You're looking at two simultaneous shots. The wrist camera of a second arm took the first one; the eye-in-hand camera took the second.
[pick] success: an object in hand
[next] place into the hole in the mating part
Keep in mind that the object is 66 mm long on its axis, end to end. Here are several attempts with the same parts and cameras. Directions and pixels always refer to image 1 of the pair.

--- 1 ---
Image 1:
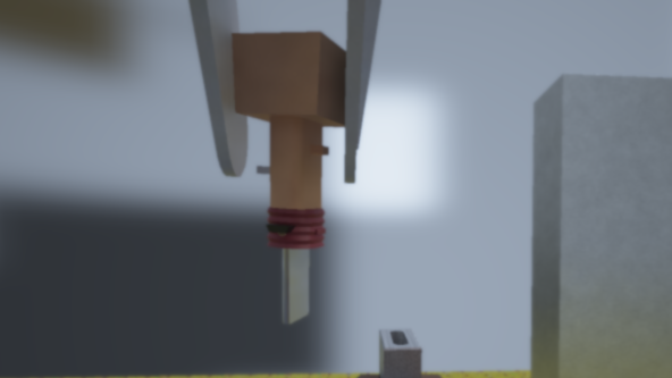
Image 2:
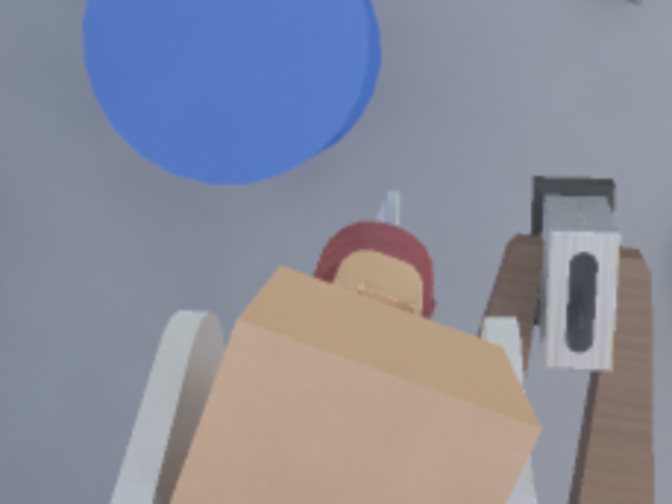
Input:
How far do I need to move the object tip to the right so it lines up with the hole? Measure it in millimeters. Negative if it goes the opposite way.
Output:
26.6
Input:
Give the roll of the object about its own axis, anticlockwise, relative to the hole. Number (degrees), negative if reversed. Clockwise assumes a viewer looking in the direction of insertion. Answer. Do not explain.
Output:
-20
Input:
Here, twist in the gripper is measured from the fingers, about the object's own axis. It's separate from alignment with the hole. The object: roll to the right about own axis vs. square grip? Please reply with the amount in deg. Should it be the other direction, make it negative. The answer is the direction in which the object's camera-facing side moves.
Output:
-20
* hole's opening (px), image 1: (398, 337)
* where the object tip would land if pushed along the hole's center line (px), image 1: (296, 330)

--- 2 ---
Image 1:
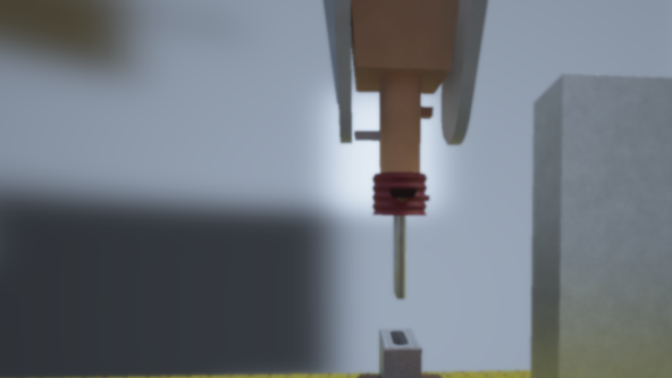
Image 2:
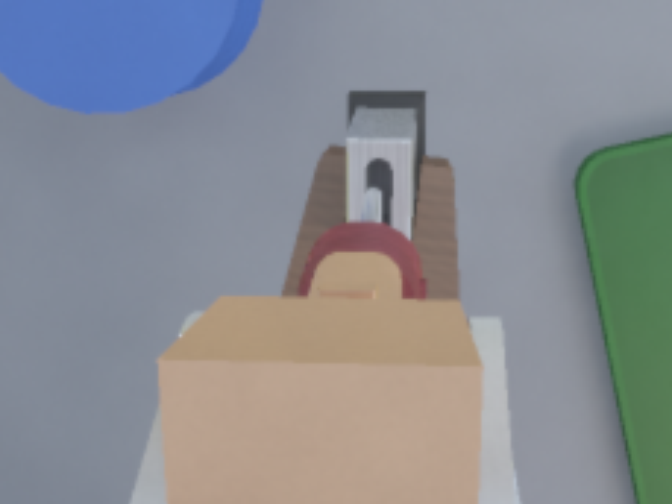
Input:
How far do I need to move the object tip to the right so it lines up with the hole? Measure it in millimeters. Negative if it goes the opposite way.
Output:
0.0
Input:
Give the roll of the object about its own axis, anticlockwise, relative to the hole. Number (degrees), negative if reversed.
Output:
0
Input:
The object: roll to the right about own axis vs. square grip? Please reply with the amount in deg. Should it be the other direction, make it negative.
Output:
0
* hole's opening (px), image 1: (398, 337)
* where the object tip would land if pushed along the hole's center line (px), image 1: (398, 337)
